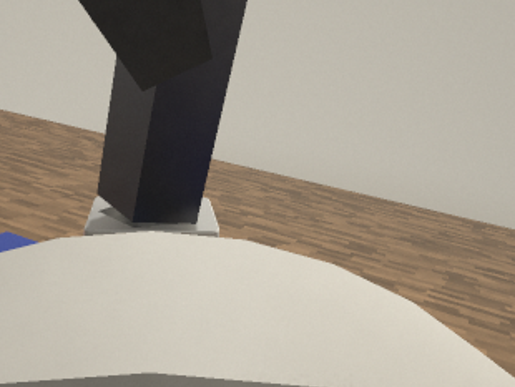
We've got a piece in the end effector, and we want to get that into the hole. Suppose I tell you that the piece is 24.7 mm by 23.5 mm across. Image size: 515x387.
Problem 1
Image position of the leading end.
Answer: [151, 203]
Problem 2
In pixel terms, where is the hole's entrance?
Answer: [152, 211]
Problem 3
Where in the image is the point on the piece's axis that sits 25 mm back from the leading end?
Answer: [170, 99]
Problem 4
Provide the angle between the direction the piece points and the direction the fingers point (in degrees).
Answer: 35.5°
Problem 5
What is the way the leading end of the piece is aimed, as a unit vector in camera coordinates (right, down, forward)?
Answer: [-0.18, 0.89, 0.43]
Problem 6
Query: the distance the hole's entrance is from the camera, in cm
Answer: 14.1 cm
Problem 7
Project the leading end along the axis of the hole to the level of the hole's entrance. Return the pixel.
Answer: [151, 214]
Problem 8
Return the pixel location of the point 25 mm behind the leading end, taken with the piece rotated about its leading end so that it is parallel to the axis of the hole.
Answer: [152, 95]
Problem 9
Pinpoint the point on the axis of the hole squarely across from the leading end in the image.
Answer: [152, 200]
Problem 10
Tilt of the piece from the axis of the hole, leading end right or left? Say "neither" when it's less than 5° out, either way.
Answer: left
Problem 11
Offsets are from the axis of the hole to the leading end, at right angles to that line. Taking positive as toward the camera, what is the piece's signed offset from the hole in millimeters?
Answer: +2.2 mm
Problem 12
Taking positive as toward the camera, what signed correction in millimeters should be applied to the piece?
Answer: -2.2 mm
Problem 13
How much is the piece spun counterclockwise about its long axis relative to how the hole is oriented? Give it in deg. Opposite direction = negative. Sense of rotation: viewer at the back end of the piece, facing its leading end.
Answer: 0.1
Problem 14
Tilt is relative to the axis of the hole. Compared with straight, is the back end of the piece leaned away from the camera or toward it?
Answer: Toward the camera
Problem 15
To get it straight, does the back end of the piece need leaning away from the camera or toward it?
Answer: Away from the camera
